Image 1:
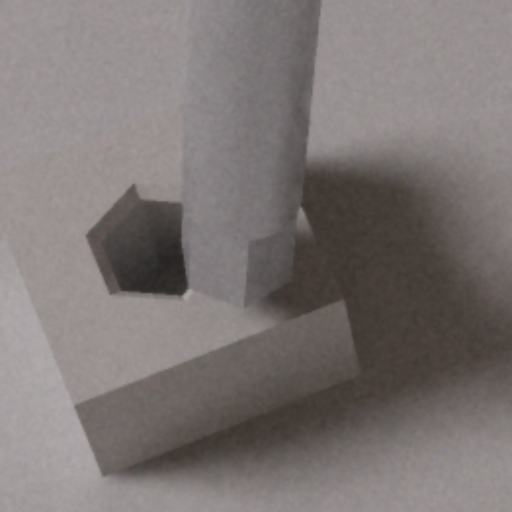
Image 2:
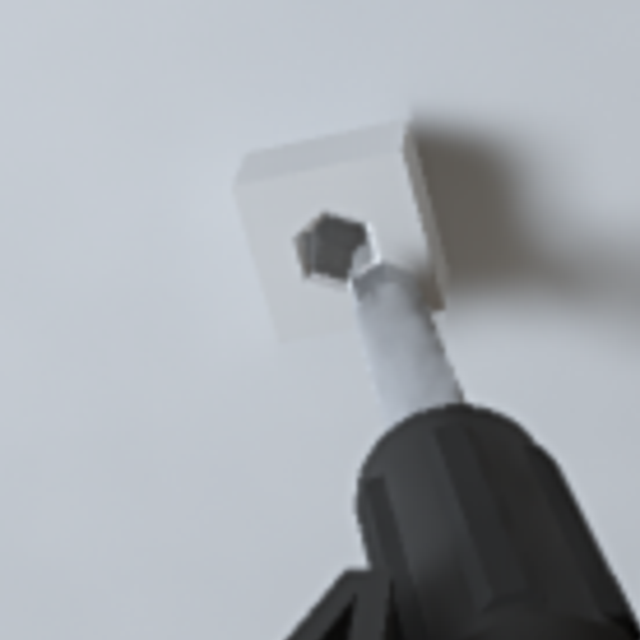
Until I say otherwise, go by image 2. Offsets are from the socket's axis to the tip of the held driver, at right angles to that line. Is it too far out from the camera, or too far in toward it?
Too far out from the camera, 4 mm.

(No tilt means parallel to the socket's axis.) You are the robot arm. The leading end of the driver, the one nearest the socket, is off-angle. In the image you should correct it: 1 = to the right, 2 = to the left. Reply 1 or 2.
1

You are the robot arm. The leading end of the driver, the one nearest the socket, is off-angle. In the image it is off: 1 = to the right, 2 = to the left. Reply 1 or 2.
2

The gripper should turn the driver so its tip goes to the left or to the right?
So the tip goes to the right.

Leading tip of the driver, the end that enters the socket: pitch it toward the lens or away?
Toward the lens

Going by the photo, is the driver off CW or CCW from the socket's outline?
It's off 12.9° CW.

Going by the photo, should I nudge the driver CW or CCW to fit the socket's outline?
Nudge it 12.9° CCW.

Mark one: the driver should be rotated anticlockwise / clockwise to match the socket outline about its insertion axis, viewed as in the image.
anticlockwise

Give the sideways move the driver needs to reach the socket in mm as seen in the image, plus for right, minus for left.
-7 mm
